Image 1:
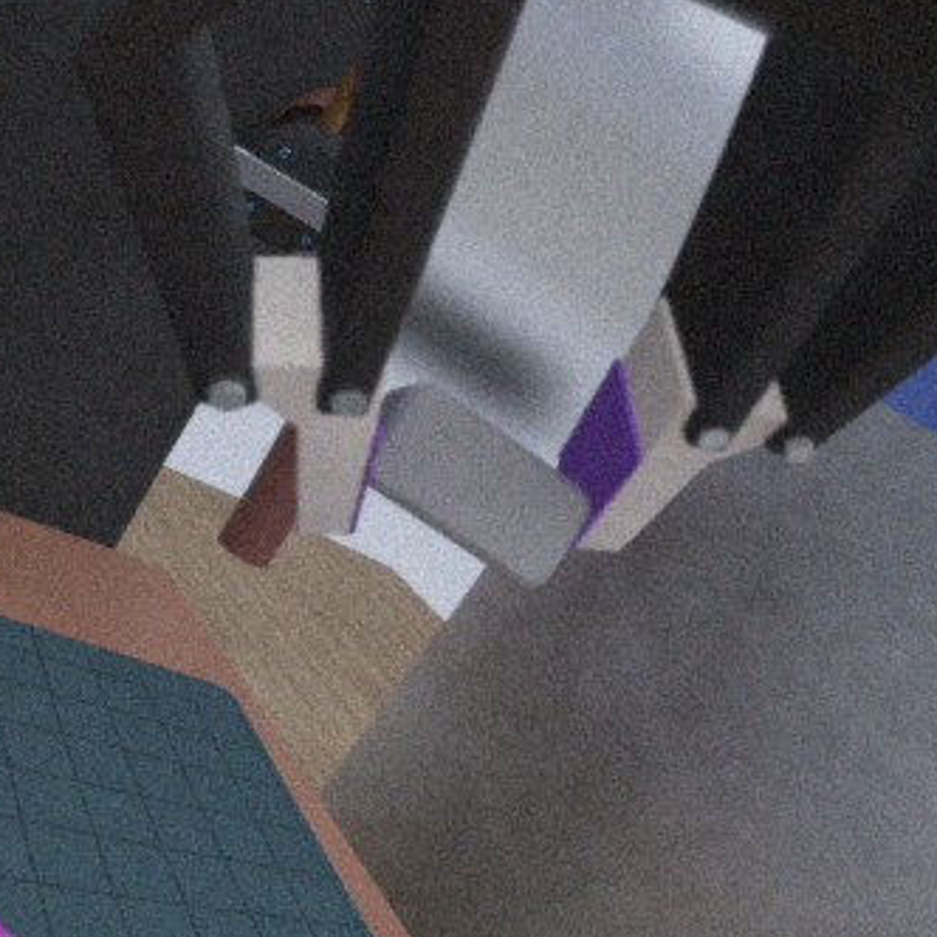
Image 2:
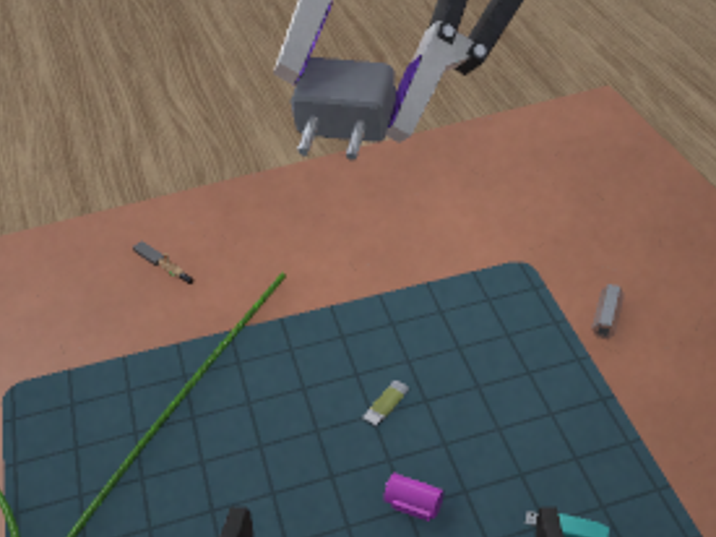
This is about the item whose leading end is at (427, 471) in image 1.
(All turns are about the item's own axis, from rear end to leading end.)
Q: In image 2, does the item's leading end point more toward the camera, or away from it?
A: Toward

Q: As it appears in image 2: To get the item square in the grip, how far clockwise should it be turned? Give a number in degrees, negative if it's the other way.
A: 30
